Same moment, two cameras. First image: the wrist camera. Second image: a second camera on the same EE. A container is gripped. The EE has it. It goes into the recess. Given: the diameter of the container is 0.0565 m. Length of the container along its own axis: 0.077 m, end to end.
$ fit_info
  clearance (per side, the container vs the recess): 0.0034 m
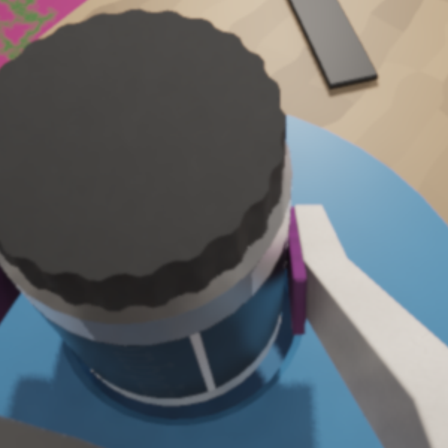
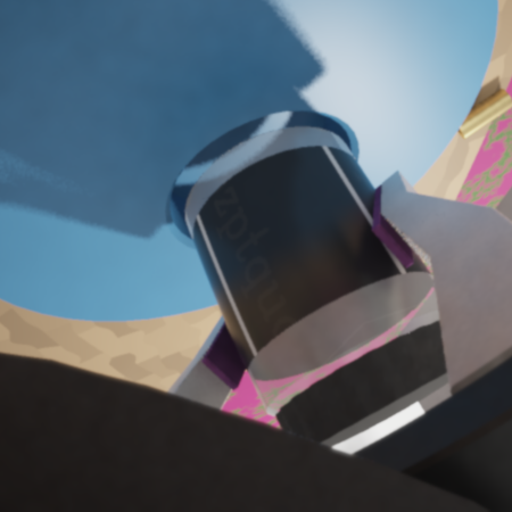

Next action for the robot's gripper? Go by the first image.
It's lined up and straight, so push it straight in.
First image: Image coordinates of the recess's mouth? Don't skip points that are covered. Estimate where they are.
[179, 300]
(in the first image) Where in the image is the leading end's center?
[174, 302]
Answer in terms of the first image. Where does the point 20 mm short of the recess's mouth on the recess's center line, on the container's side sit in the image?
[169, 269]
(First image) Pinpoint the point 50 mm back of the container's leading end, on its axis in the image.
[143, 209]
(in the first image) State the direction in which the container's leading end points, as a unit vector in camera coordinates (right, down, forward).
[0.03, 0.60, 0.80]
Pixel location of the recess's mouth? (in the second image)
[267, 190]
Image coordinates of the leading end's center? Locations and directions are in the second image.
[268, 188]
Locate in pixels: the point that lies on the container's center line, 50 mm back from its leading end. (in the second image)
[340, 325]
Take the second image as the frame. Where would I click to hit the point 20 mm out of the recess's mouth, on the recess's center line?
[292, 240]
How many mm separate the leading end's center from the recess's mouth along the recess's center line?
0.2 mm
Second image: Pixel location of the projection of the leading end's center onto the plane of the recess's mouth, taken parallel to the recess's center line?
[268, 188]
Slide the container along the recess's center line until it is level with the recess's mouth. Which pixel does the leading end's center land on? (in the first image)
[174, 303]
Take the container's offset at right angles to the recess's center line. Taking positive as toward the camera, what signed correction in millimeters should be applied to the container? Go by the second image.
-1.1 mm
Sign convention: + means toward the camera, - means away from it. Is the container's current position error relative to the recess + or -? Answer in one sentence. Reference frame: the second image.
The error is +.
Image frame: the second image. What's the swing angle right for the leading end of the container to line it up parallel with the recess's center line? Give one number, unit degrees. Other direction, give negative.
0
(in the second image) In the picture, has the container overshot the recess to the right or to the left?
It has overshot to the right.
